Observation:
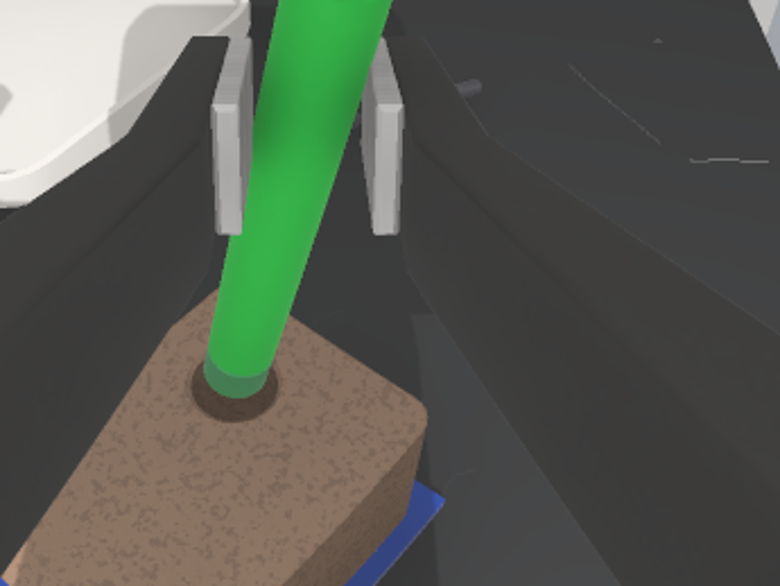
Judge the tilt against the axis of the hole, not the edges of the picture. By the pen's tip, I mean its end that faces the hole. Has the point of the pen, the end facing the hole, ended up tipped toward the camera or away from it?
Away from it
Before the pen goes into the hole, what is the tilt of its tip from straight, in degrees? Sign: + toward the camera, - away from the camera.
-7°
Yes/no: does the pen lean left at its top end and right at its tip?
no
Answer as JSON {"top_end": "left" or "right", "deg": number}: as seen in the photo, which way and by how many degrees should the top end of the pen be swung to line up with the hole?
{"top_end": "left", "deg": 10}
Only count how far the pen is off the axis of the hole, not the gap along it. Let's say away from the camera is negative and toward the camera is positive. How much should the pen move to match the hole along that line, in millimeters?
-4.4 mm
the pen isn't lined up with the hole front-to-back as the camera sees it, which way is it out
forward, toward the camera
